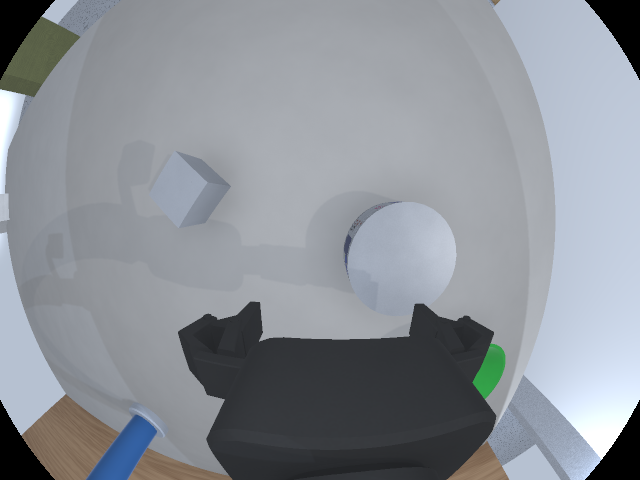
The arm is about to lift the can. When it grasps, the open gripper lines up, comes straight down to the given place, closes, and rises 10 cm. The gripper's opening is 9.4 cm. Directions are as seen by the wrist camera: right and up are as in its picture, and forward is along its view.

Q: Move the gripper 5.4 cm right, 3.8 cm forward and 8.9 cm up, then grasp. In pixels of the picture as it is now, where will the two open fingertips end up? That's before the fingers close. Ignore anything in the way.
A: (342, 186) and (450, 194)

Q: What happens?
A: It slips out as the fingers close.

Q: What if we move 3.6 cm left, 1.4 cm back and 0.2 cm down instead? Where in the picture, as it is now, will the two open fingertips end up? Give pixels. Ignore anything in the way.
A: (200, 323) and (360, 336)

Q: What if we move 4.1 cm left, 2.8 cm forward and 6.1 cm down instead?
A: (229, 368) and (341, 377)
